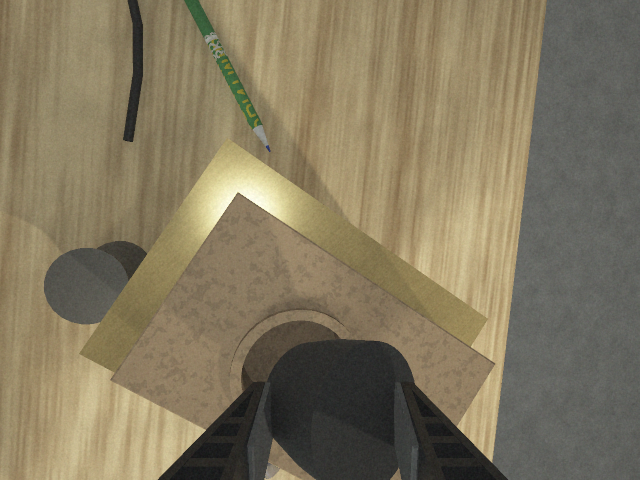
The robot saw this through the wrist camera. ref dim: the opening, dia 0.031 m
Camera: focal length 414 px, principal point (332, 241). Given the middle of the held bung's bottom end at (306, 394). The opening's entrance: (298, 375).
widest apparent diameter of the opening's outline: 115 px
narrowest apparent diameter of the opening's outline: 105 px
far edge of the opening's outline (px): (314, 425)
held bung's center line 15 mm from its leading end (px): (346, 408)
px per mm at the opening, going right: 3.7
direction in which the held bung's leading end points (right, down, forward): [-0.65, 0.06, 0.76]
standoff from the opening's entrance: 9.9 mm
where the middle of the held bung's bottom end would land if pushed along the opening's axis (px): (301, 378)
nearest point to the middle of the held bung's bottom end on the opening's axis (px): (303, 390)
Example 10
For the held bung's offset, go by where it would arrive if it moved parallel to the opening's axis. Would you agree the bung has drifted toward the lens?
No
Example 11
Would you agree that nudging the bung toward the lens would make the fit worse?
No
